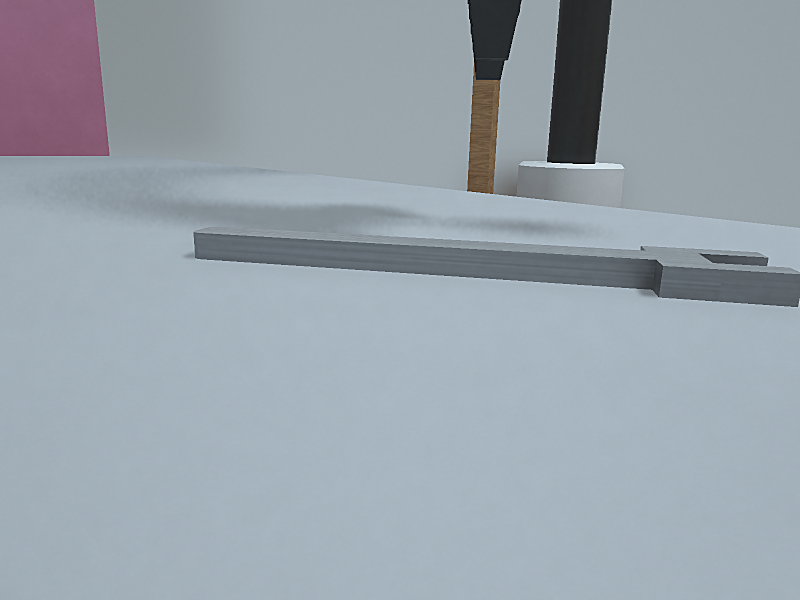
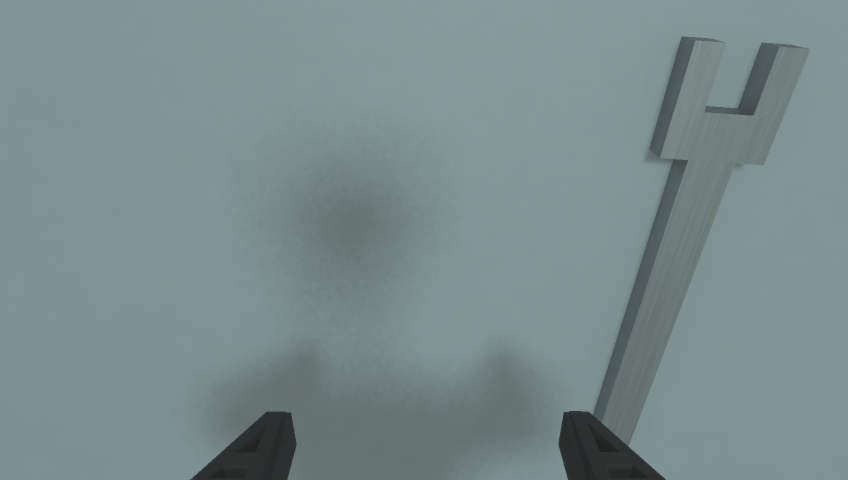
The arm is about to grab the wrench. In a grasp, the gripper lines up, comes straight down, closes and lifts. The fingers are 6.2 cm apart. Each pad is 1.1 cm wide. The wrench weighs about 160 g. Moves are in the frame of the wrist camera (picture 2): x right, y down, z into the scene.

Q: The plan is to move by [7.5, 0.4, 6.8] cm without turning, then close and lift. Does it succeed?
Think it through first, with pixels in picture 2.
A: Open fingertips: [546, 370] and [717, 370]
Their height above the table: 0.5 cm
Way in: clear.
The fingers overlap it by 0.3 cm from their tips.
Width at the pads: 1.4 cm
Once gripped, the pads press on it head-on.
Weight: about 160 g
Center of mass: [662, 280], 3.8 cm horizontally from the middle of where it's gripped
The pads can hold that.
Answer: Yes.

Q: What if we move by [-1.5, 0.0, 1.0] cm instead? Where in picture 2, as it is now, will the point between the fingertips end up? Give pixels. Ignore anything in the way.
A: [365, 412]
